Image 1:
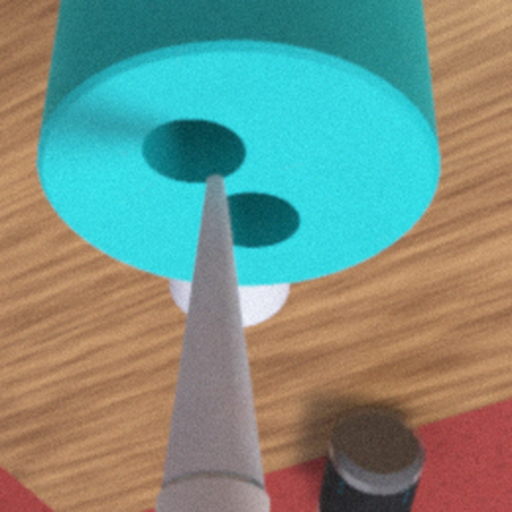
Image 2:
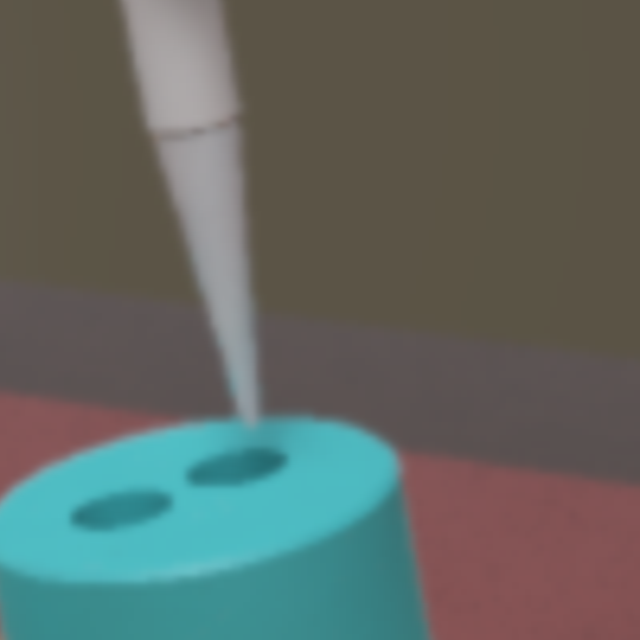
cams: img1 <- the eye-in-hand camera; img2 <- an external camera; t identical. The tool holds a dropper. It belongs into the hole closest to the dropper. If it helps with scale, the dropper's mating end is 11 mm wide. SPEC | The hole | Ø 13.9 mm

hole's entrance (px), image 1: [193, 152]
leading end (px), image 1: [215, 180]
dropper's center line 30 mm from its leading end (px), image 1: [213, 398]
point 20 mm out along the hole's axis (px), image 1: [187, 281]
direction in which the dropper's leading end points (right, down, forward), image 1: [0.01, -0.77, 0.64]
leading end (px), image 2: [251, 421]
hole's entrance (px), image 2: [236, 468]
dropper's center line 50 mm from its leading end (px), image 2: [181, 54]
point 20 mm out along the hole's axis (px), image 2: [208, 324]
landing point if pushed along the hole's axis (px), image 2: [261, 471]
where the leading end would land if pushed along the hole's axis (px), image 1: [217, 137]
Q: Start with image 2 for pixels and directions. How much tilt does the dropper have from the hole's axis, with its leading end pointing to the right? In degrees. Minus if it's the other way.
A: 0
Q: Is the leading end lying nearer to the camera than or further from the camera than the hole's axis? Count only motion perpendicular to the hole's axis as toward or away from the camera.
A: nearer
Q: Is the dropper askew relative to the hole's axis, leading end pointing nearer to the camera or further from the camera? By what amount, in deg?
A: further, 1°
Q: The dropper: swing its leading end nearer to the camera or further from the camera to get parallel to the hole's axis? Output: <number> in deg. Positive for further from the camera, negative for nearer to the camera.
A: -1
